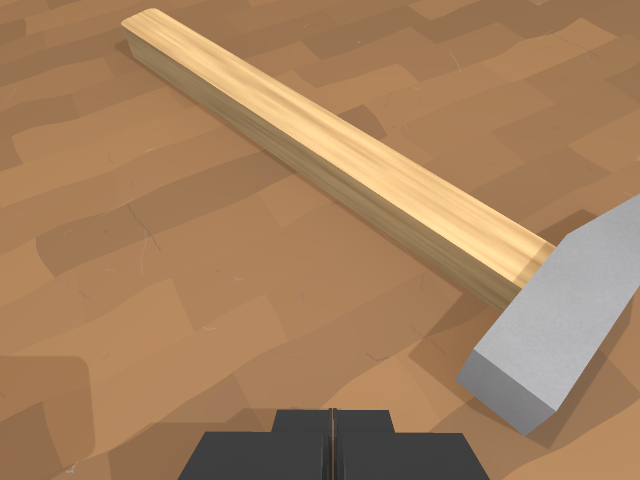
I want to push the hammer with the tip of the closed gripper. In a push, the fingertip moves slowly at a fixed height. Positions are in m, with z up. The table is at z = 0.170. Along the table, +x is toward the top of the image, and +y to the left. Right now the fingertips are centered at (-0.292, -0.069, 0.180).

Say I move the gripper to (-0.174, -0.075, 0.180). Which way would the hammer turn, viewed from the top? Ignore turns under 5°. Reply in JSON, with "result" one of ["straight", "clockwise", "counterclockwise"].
{"result": "clockwise"}
